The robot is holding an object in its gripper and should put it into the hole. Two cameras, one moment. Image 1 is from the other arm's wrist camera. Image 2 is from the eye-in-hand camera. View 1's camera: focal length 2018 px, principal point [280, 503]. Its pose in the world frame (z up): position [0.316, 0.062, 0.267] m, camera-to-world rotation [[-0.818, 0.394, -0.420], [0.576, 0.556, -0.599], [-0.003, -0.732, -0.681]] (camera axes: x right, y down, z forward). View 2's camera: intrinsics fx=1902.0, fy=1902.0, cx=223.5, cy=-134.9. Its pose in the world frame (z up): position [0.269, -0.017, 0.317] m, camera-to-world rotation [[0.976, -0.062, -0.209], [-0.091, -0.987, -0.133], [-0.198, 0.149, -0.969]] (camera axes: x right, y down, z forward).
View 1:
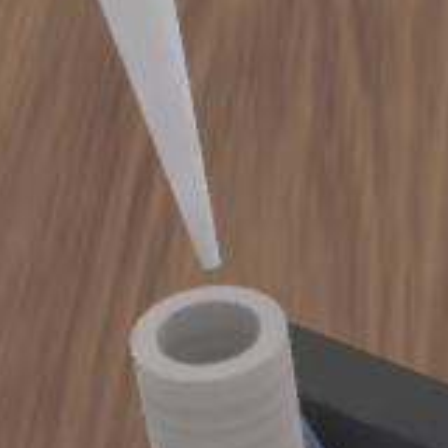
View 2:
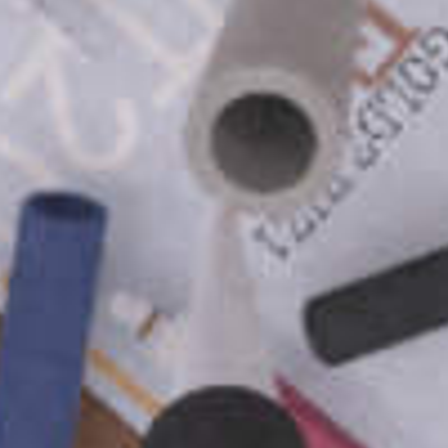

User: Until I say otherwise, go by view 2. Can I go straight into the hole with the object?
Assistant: No. Tilt the object's tail end 5.5 deg left and 4.9 deg farther from the camera, pivoting on its tip. Move the object 2.0 mm right and 4.9 mm closer to the camera. Then slide it straight in.
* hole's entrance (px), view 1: [208, 332]
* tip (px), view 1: [210, 263]
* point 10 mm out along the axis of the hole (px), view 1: [193, 245]
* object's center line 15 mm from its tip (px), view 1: [176, 139]
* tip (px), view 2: [224, 202]
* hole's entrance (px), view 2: [263, 143]
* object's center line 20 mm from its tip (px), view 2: [224, 286]
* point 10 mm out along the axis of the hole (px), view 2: [252, 184]
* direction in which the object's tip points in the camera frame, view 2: [0.00, -0.17, 0.99]
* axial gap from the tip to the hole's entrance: 4.2 mm
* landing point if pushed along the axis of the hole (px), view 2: [229, 184]
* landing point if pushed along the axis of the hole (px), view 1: [216, 299]
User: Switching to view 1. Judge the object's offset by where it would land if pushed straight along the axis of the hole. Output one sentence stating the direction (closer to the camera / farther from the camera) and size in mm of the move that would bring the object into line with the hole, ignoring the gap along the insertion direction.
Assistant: Move it 5.2 mm closer to the camera.
